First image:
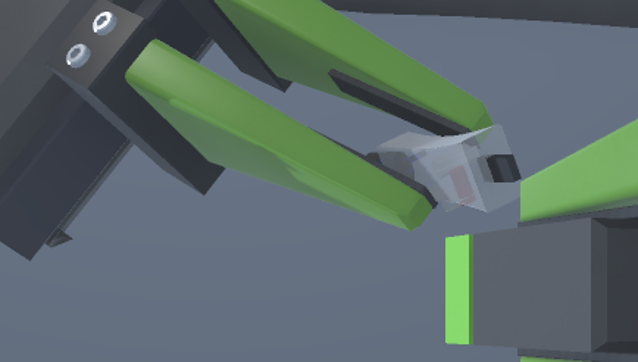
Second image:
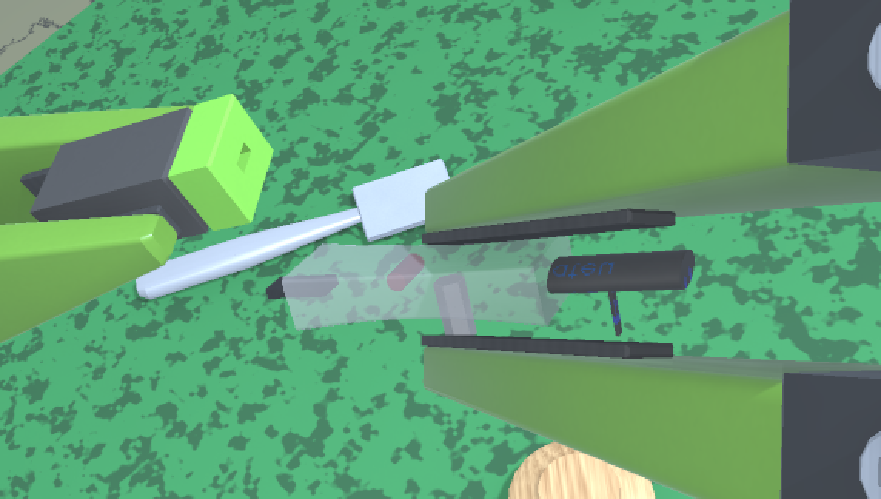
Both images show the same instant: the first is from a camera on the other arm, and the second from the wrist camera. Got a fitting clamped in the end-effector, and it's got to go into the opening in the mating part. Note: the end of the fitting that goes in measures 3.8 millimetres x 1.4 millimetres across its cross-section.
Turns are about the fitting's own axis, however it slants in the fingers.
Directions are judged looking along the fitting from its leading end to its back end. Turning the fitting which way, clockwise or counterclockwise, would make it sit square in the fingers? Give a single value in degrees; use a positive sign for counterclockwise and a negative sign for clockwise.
+27
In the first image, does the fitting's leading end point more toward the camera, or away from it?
toward
